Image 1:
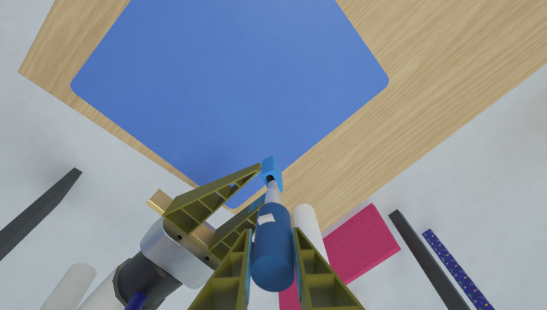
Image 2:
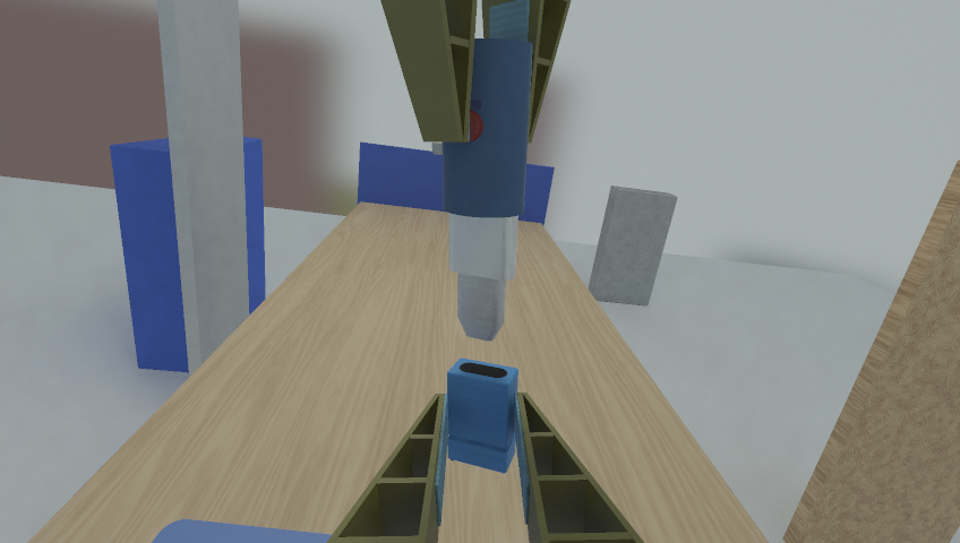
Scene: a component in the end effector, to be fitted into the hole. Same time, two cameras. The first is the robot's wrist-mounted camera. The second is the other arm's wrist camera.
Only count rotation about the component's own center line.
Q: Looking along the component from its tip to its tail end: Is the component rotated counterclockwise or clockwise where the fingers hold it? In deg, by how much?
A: clockwise, 17.5°
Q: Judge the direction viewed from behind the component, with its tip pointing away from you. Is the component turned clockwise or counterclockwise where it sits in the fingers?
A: counterclockwise
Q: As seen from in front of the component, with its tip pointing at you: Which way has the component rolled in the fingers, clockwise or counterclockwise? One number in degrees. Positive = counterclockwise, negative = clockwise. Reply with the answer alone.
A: -17.5
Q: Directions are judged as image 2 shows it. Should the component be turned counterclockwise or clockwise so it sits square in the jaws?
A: clockwise
